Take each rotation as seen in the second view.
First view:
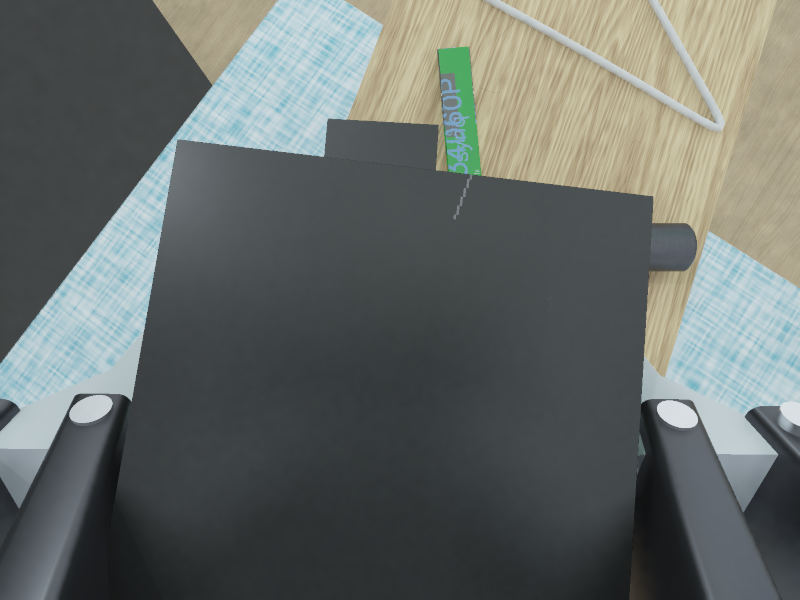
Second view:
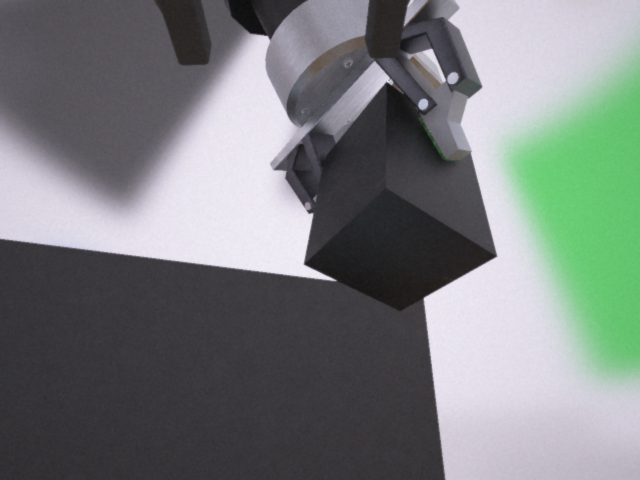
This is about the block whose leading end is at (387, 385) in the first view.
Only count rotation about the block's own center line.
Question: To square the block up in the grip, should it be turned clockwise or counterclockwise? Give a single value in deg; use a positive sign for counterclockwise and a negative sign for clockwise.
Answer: -6

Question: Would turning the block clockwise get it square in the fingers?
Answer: yes
